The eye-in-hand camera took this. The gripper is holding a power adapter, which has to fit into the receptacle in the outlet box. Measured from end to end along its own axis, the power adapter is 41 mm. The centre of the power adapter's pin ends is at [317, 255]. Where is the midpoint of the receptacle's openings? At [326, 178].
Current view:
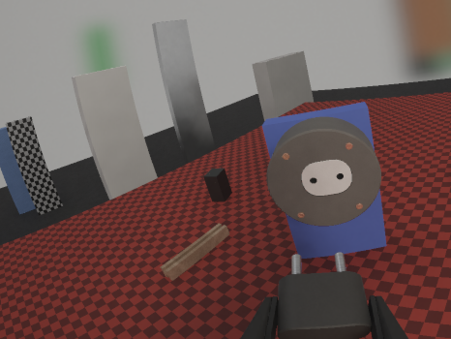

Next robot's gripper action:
Swing the power adapter's rear end 5.0 deg left and 10.1 deg closer to the camera, pivoting on its tip. Twist it 10.9 deg counterclockwise, as seen from its rear end. Shift the power adapter 0.0044 m right and 0.0042 m farther from the camera. Then guide it straight in.

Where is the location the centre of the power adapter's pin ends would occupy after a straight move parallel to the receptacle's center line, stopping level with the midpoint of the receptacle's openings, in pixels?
[320, 173]

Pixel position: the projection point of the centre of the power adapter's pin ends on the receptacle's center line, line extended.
[327, 261]

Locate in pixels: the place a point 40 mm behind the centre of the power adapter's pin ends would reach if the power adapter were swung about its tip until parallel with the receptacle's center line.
[314, 325]
